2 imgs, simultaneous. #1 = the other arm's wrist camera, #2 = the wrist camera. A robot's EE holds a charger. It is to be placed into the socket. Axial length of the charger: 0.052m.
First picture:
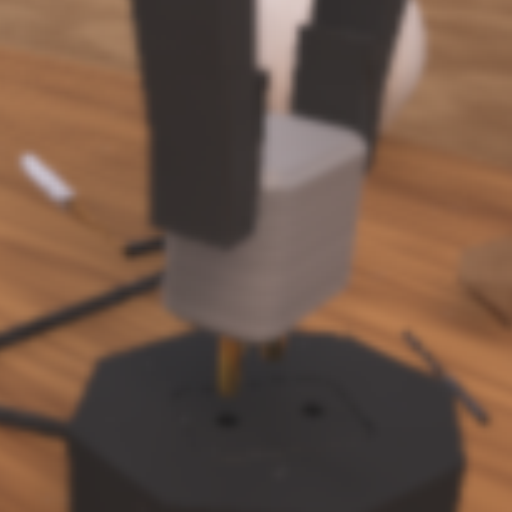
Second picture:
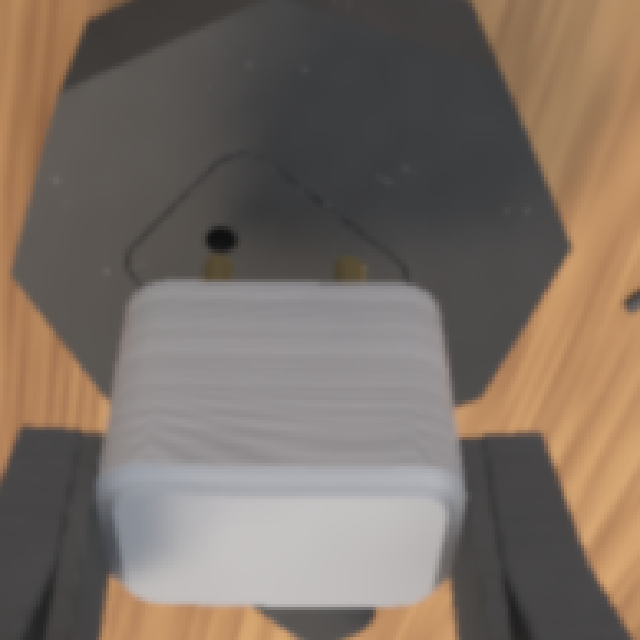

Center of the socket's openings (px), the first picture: (270, 415)
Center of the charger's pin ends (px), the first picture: (251, 375)
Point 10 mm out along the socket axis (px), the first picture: (273, 372)
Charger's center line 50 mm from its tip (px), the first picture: (273, 149)
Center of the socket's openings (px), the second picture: (268, 273)
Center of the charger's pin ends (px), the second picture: (283, 264)
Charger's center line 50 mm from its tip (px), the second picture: (280, 542)
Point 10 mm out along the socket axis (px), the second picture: (267, 313)
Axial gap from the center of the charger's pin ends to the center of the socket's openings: 6.5 mm
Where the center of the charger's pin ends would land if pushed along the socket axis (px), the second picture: (283, 239)
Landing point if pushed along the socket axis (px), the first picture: (249, 402)
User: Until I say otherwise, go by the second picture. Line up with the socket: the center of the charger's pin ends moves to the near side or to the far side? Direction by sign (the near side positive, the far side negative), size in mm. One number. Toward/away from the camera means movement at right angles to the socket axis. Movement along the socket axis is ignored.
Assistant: -6.5
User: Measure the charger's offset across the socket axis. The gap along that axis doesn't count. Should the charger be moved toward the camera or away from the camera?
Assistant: away from the camera
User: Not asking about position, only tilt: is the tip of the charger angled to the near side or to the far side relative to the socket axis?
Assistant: Near side
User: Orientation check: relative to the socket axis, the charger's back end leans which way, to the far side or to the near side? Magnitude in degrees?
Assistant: Far side, 2.9°
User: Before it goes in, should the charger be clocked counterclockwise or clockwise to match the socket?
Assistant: clockwise
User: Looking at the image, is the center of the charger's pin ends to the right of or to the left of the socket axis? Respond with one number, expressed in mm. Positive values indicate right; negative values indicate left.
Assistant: 2.4
